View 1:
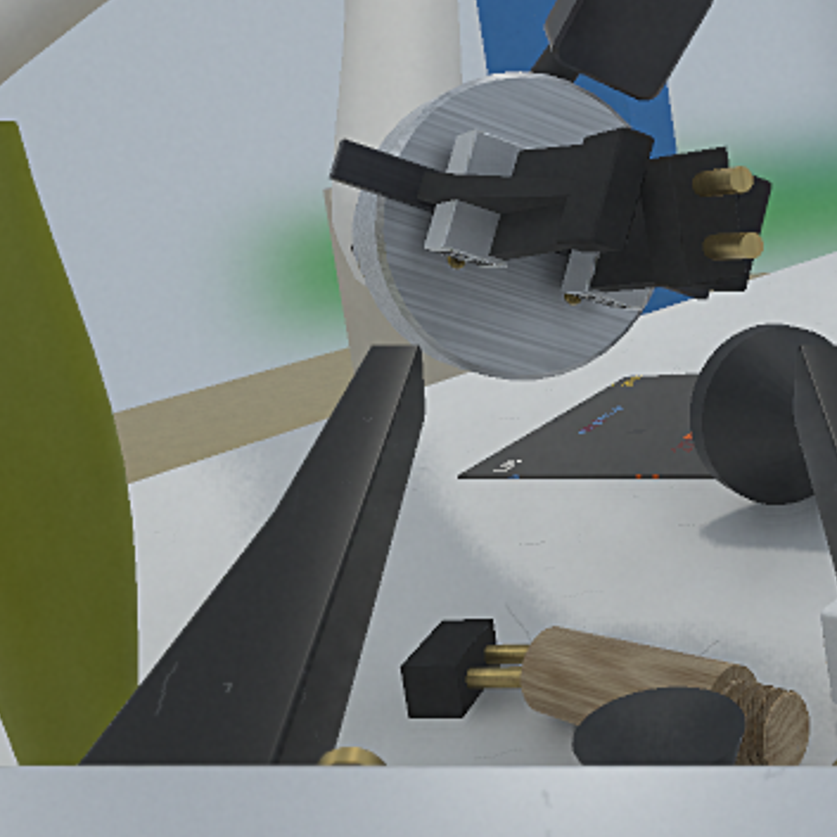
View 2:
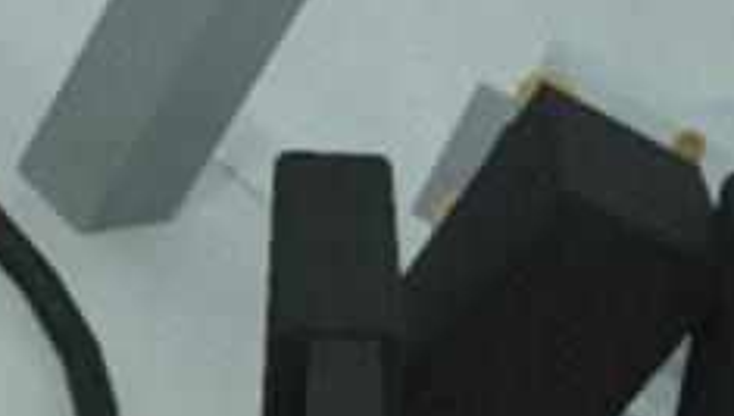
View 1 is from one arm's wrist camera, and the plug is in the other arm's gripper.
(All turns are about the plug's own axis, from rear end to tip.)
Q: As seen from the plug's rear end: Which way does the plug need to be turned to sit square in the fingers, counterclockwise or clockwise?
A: counterclockwise

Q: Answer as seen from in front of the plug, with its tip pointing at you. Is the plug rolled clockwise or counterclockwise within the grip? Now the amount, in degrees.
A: 27° counterclockwise
